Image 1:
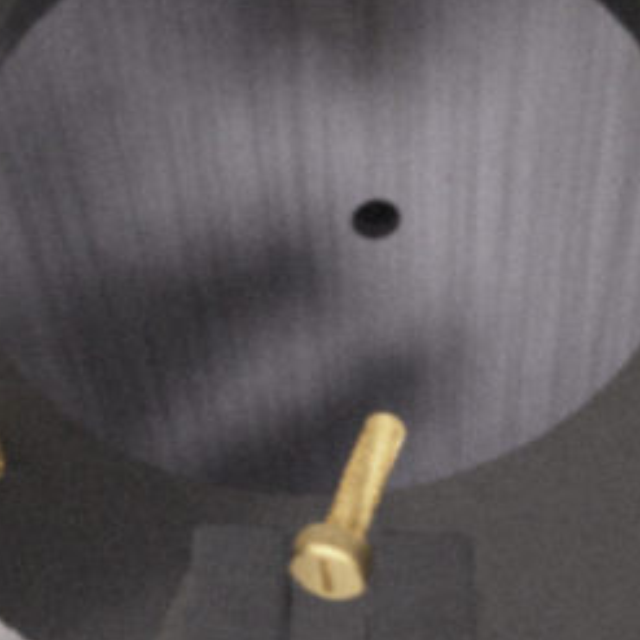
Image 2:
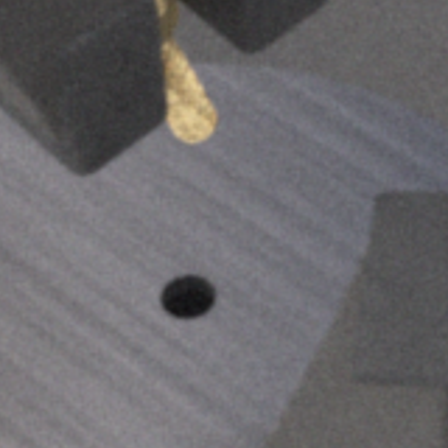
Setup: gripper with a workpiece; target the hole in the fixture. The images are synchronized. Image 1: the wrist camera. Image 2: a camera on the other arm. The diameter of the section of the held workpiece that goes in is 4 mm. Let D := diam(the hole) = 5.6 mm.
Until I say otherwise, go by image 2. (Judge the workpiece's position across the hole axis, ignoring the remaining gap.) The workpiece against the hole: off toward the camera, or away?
toward the camera
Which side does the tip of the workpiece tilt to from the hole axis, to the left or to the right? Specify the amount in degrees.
13° right
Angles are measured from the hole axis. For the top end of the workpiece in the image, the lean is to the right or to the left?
left
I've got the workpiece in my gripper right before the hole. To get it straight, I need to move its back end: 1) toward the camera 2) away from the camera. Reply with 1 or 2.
2
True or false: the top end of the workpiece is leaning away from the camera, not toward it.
False
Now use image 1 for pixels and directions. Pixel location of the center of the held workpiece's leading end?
(385, 427)
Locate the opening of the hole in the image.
(375, 219)
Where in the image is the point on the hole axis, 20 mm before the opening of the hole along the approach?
(377, 343)
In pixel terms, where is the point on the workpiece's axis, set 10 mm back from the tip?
(356, 499)
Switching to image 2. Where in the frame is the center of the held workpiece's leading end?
(196, 122)
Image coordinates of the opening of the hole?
(188, 297)
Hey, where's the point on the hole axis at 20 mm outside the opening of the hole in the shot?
(167, 165)
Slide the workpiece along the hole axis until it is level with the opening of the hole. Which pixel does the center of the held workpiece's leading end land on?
(222, 314)
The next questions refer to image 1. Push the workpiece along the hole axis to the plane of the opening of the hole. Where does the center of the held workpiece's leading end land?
(382, 247)
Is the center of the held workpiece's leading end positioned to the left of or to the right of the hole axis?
right
